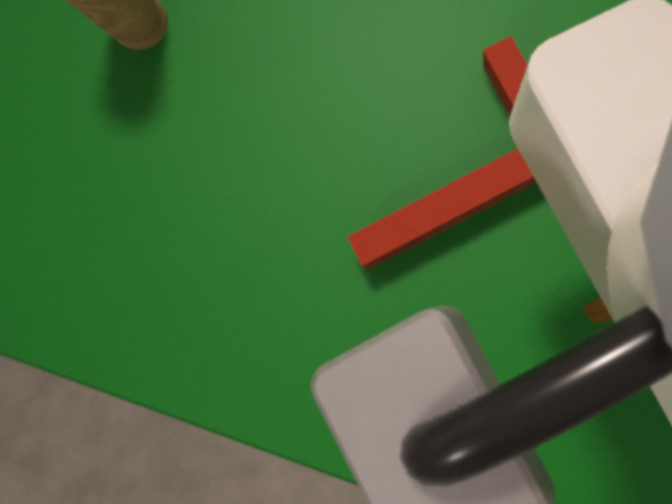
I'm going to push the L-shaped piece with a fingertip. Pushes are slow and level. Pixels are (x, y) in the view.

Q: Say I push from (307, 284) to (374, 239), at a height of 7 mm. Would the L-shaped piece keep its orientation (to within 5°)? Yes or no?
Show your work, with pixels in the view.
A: In the view, it goes mostly right.
The center of mass is at (480, 166).
The push's line passes through the center of mass.
Pushing right, through the center of mass, slides it with almost no turn.
Answer: Yes
